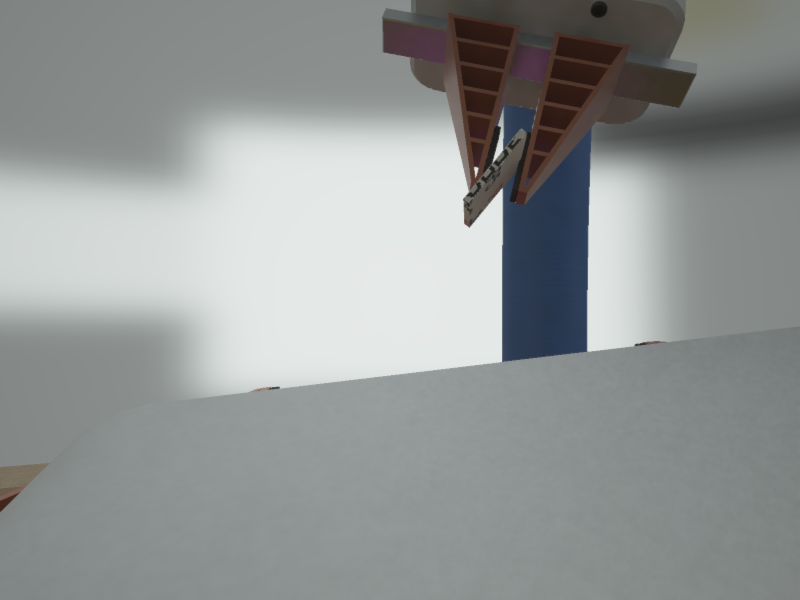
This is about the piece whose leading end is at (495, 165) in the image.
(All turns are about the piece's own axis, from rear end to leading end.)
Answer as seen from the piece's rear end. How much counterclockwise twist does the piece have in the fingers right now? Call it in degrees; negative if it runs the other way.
+25.8
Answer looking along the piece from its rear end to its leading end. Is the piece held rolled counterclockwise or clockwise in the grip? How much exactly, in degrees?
25.8° counterclockwise
